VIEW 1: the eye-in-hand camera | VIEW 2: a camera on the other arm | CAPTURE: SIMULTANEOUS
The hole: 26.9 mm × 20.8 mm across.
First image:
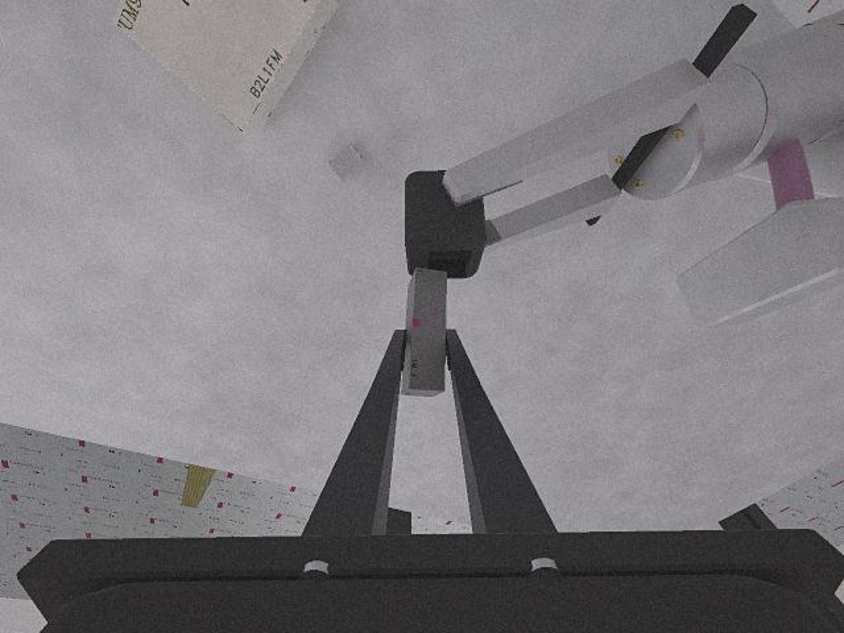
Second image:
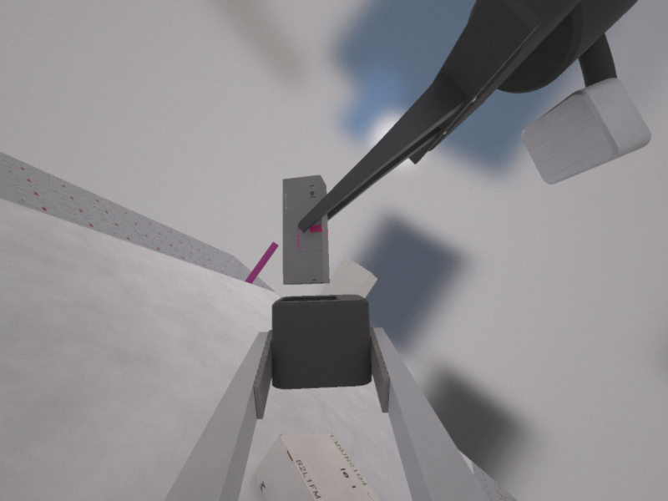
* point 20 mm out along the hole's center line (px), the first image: (450, 300)
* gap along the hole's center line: 7 mm
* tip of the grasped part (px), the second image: (307, 283)
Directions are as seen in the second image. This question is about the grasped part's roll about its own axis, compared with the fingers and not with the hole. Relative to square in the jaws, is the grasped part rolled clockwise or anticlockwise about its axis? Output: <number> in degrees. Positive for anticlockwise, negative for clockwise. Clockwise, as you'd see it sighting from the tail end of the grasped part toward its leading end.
-13
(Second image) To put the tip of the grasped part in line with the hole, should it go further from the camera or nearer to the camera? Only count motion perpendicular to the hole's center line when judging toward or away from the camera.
nearer
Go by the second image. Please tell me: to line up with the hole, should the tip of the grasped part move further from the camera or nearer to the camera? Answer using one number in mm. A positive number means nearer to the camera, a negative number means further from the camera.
12
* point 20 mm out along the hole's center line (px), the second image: (308, 257)
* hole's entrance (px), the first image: (448, 265)
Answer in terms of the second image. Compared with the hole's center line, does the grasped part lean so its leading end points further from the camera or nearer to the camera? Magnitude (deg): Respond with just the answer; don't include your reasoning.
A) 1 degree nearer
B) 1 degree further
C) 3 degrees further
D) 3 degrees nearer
D
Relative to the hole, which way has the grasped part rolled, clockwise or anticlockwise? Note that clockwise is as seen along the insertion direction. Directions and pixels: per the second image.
clockwise
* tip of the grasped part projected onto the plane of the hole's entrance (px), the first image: (426, 267)
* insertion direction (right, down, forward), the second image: [0.03, 0.99, -0.11]
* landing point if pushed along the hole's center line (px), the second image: (307, 296)
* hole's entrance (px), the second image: (309, 298)
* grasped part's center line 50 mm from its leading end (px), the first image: (422, 376)
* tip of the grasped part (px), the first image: (426, 278)
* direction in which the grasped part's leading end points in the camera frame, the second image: [0.03, 0.98, -0.17]
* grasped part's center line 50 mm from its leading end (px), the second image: (305, 194)
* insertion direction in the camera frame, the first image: [-0.02, -0.93, 0.36]
